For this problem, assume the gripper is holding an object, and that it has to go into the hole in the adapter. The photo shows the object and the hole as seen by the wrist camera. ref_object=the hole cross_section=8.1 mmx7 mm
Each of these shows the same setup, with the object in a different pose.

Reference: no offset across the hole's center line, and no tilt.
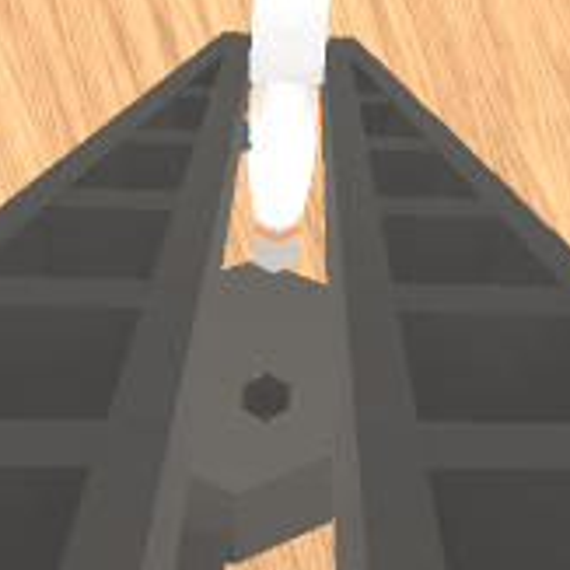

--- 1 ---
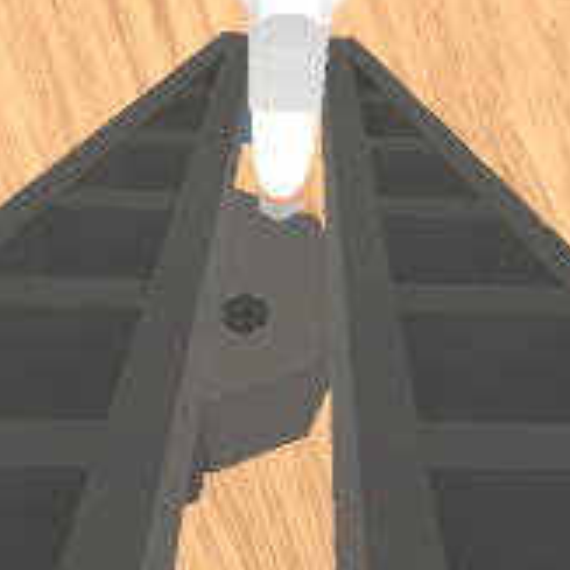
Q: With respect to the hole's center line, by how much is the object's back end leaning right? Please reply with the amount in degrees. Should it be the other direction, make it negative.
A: -0.6
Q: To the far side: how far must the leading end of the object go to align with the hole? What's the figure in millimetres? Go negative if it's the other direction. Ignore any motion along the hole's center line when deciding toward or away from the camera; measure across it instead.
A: -4
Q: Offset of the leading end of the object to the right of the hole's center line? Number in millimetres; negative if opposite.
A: 5
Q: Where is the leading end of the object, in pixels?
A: x=280, y=199
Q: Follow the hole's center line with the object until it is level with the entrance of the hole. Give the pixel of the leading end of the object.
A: x=274, y=291
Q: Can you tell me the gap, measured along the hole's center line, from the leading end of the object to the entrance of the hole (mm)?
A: 19

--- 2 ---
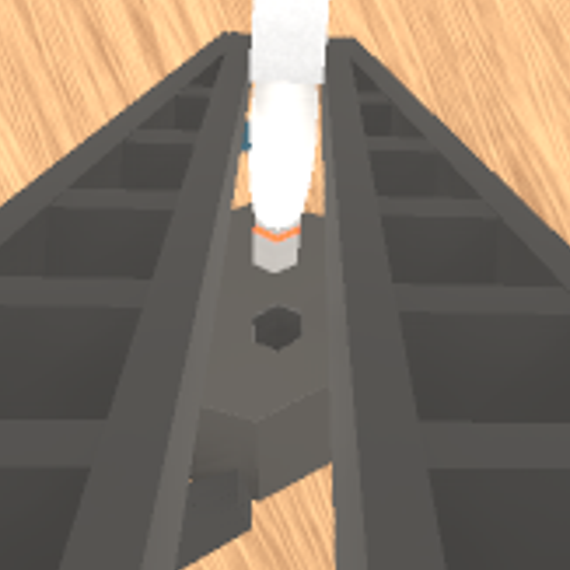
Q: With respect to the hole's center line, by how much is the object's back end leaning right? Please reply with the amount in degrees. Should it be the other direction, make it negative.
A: 3.9
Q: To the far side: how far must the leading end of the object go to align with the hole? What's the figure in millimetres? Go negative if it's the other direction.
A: 0
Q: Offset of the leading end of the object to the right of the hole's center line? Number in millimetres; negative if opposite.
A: 0
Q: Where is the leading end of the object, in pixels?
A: x=275, y=253
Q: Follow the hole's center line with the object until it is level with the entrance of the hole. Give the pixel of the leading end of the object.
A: x=277, y=326
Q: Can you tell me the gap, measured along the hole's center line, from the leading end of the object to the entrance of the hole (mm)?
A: 14

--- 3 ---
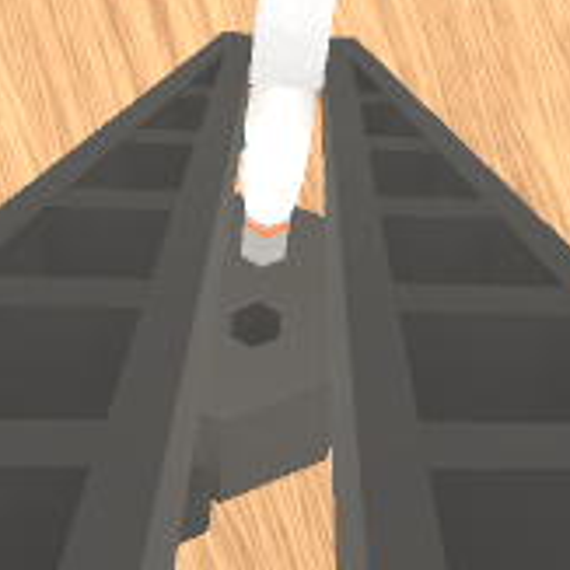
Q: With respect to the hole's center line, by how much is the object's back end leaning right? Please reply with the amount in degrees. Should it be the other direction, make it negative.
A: 2.9
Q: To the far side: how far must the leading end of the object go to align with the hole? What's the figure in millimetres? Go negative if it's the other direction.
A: -5
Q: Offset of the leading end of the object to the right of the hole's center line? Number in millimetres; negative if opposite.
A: 0
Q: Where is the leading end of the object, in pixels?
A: x=263, y=246
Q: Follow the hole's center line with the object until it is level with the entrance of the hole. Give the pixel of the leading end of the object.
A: x=260, y=292
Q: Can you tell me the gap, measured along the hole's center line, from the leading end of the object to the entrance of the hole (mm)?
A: 9

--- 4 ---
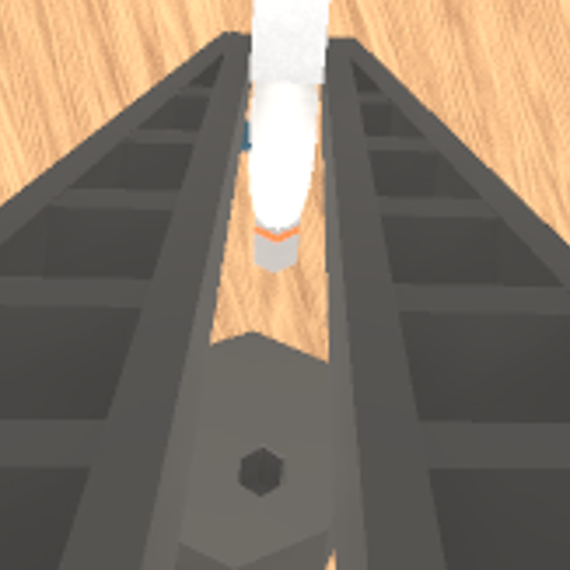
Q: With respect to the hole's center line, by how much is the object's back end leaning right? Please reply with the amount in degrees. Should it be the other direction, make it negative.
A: -2.7
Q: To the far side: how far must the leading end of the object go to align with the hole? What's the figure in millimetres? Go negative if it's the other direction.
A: 2
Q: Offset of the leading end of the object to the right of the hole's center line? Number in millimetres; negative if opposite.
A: -2
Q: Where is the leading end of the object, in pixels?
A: x=275, y=253
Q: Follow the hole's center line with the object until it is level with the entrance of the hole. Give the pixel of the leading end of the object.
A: x=246, y=483
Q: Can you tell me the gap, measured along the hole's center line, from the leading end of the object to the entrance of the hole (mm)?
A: 50
